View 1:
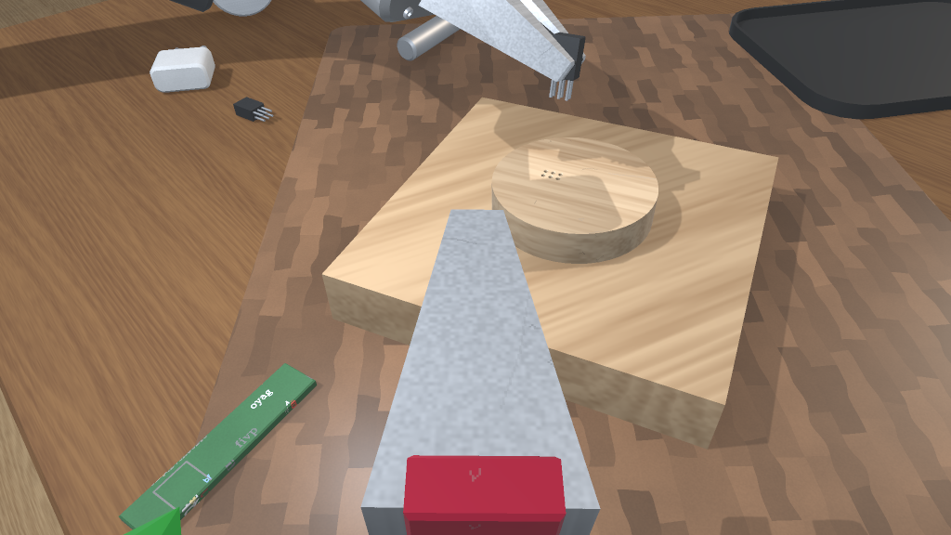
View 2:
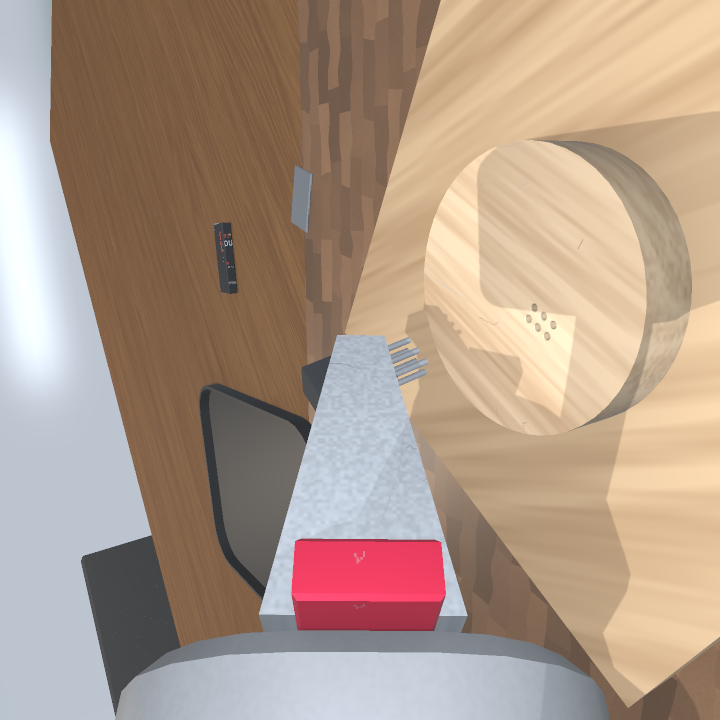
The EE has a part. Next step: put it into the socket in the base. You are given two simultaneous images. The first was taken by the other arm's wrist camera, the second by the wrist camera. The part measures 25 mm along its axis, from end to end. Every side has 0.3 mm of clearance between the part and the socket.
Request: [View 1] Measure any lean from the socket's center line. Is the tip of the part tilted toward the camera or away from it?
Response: toward
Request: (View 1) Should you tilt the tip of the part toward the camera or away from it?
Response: away
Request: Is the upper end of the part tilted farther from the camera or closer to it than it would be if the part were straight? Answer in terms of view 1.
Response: farther
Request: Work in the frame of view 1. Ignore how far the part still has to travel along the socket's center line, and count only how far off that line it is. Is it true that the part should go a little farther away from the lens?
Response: No
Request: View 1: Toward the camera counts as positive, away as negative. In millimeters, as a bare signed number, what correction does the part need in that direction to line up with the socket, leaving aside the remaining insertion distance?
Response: 3.2
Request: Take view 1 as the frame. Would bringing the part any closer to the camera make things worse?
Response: No
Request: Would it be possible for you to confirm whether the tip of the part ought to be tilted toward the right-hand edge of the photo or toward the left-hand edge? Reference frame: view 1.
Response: It ought to be tilted toward the right-hand edge.
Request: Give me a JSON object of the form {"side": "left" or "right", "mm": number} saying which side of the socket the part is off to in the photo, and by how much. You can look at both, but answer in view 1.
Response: {"side": "right", "mm": 1.0}
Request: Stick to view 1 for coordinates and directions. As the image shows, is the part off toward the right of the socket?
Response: Yes
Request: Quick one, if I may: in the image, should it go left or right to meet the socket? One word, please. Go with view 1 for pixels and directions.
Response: left
